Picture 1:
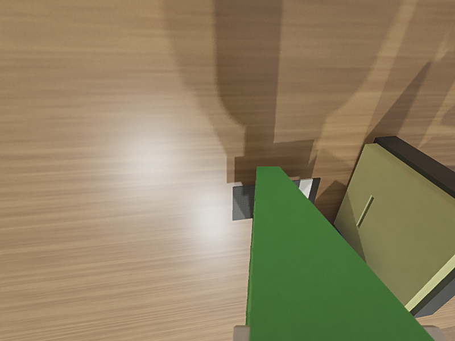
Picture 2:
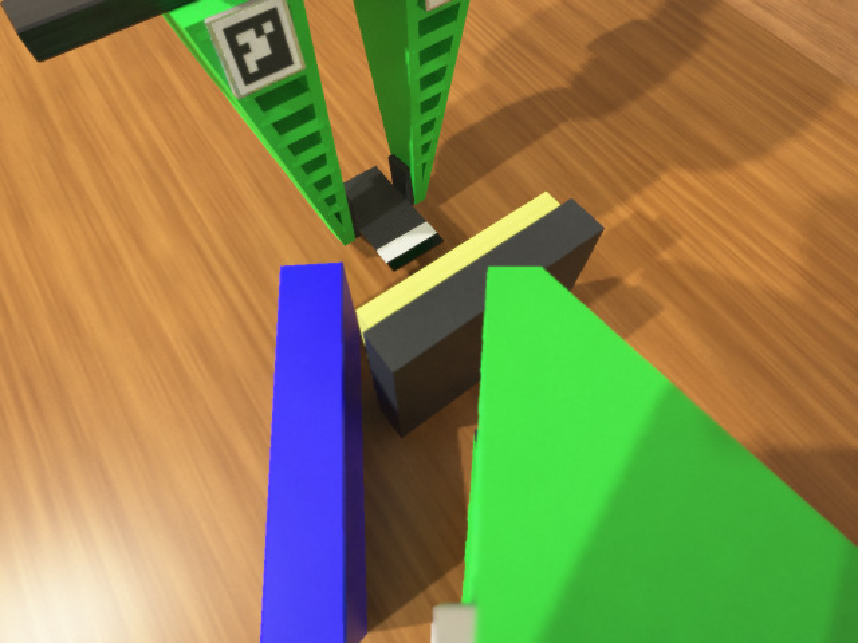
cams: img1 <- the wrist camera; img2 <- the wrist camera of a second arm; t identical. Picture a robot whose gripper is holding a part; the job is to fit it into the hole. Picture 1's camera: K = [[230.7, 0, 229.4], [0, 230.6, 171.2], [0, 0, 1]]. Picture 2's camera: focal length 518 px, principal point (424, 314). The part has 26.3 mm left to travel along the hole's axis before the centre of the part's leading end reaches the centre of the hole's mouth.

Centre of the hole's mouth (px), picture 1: (364, 212)
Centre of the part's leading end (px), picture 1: (315, 195)
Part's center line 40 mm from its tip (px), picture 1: (236, 204)
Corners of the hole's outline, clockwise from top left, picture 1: (371, 195), (373, 198), (358, 228), (356, 225)
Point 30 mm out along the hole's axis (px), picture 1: (309, 219)
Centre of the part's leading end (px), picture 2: (419, 256)
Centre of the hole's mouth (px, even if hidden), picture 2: (443, 320)
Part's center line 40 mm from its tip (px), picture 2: (354, 181)
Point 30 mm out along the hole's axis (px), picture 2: (386, 253)
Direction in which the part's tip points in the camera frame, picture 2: [0.60, 0.72, -0.35]
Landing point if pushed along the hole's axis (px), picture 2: (468, 312)
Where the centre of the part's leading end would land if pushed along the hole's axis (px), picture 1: (363, 189)
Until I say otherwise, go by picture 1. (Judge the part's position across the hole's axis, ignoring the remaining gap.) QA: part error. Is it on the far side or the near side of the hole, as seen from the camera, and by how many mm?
Near side, 3.3 mm
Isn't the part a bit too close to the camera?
Yes
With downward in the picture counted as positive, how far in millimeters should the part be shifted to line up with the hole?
+11.5 mm
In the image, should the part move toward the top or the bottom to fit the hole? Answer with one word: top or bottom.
bottom
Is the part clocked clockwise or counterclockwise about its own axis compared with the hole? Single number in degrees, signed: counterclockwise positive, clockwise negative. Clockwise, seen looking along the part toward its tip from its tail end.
2
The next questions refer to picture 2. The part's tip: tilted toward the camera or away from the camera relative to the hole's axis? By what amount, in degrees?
0°
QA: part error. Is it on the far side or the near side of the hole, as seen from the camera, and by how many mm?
Far side, 9.4 mm
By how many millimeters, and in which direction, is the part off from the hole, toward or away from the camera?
9.4 mm away from the camera
